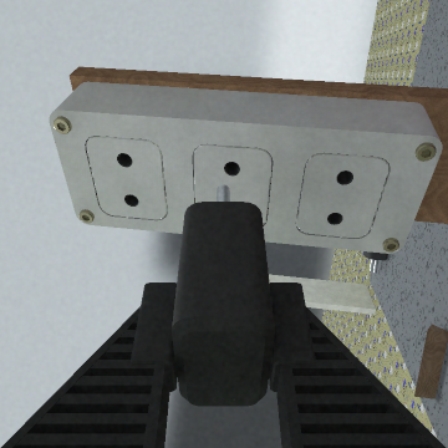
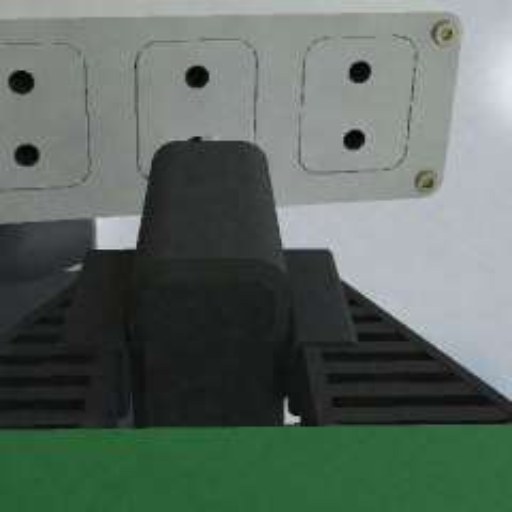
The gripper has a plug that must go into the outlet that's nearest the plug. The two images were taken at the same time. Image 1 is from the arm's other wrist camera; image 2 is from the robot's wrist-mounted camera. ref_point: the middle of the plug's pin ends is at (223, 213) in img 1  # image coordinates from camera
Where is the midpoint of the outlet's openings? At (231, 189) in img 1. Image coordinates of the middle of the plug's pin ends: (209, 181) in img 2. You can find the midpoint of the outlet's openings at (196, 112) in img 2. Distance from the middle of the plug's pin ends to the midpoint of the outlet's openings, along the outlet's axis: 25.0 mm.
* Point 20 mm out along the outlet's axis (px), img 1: (224, 220)
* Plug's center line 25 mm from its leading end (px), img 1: (223, 262)
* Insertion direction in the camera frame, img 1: [0.14, -0.68, 0.72]
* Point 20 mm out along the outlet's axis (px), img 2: (207, 143)
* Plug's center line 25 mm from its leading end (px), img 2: (209, 239)
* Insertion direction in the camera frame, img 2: [-0.17, -0.33, 0.93]
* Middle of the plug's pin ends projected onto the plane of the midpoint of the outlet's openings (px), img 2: (196, 138)
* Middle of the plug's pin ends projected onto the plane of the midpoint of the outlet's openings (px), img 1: (232, 174)
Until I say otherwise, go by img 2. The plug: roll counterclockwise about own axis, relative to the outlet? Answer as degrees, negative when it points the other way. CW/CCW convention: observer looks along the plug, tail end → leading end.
1
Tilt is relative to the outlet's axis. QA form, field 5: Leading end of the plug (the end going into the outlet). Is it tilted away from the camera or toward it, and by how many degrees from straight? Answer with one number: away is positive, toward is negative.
2°
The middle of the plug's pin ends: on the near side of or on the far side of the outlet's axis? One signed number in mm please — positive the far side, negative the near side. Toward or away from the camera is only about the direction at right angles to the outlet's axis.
6.7
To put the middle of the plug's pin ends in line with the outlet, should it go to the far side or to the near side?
Near side
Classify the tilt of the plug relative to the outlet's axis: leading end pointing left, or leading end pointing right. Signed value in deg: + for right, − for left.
8
